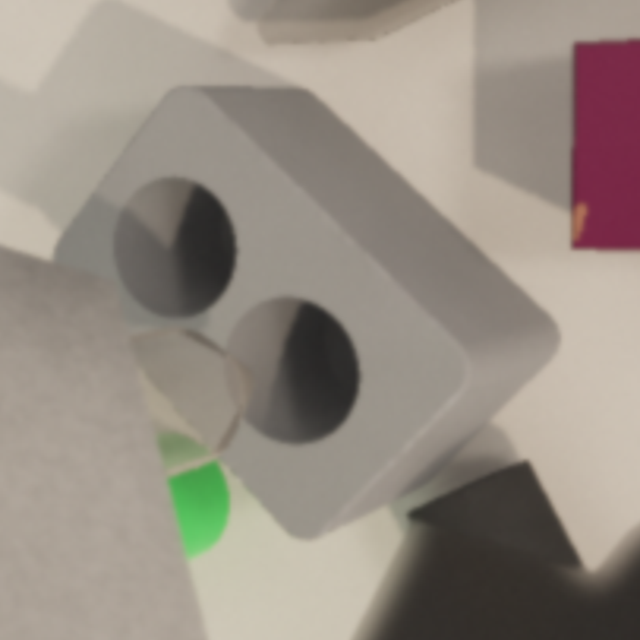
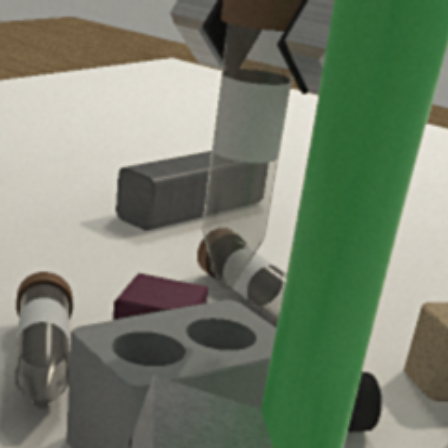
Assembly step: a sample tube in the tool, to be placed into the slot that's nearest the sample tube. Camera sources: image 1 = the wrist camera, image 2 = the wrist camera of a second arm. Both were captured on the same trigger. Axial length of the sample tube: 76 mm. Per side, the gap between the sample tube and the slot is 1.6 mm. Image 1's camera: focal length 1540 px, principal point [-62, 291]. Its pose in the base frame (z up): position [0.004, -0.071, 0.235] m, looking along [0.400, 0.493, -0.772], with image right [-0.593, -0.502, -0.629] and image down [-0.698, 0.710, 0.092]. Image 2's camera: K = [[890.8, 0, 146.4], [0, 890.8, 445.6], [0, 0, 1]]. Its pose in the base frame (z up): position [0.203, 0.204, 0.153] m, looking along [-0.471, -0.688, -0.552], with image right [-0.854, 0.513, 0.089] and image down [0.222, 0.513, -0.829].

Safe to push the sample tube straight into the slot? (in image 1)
Yes. It's lined up and straight, so guide it straight in.
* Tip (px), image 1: [239, 379]
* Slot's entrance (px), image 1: [289, 370]
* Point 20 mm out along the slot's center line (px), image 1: [220, 391]
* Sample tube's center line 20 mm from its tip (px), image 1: [161, 402]
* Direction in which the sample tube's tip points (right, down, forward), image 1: [0.63, -0.09, 0.77]
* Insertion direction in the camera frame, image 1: [0.63, -0.09, 0.77]
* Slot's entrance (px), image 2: [221, 333]
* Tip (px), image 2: [225, 285]
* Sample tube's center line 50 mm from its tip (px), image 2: [252, 103]
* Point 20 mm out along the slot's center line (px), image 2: [230, 270]
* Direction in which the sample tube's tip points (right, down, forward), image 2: [-0.09, 0.83, 0.55]
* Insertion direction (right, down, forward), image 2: [-0.09, 0.83, 0.55]
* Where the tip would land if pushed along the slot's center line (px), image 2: [218, 333]
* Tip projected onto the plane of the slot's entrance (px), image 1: [290, 365]
